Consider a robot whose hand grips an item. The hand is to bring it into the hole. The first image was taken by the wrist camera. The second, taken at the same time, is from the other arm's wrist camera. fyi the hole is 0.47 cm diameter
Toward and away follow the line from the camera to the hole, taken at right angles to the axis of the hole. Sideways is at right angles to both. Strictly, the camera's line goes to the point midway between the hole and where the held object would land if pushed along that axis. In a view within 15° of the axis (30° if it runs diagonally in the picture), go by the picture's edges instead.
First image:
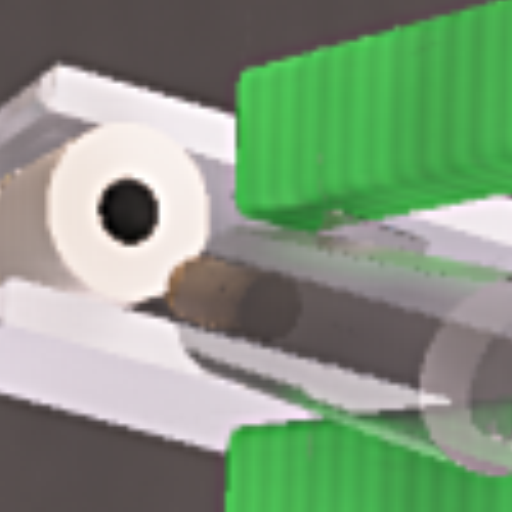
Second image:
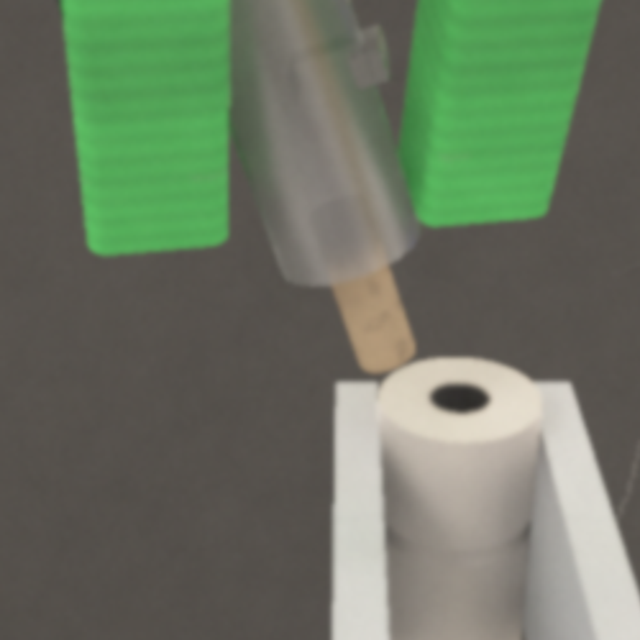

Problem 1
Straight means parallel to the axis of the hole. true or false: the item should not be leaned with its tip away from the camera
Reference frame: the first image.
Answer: true
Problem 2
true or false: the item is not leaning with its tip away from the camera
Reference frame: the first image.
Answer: false
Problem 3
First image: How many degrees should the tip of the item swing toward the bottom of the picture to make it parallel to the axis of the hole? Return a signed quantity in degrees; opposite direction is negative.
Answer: 13
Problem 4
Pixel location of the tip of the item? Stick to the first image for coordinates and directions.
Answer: (193, 287)
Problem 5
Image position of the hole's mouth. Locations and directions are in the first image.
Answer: (128, 211)
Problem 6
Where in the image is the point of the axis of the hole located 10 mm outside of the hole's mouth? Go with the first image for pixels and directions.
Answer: (204, 177)
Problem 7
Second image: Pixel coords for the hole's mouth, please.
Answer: (459, 397)
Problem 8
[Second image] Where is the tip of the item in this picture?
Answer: (388, 357)
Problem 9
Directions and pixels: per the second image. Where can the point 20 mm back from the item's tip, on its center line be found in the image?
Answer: (297, 92)
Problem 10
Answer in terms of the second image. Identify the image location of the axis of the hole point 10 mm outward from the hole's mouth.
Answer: (466, 276)
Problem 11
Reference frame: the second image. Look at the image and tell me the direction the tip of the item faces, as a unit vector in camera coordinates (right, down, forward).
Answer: [0.32, 0.83, 0.47]
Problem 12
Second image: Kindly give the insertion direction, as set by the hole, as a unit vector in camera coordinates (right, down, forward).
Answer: [0.01, 0.85, 0.53]
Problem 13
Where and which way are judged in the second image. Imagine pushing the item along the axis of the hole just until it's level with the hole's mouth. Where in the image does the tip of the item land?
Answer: (386, 421)
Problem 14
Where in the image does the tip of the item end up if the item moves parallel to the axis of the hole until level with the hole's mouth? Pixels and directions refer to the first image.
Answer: (154, 301)
